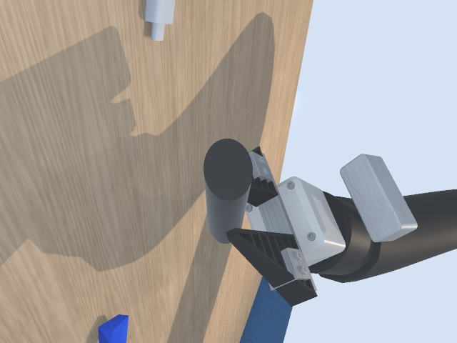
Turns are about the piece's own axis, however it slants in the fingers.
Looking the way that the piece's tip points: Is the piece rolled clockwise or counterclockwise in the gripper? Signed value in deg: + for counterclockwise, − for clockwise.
+13

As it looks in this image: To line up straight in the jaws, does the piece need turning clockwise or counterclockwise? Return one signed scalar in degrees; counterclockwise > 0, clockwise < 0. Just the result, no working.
+13

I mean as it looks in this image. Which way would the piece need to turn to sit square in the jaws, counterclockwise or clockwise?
Counterclockwise

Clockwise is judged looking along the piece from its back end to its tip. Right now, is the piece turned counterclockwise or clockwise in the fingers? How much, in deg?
Counterclockwise, 13°
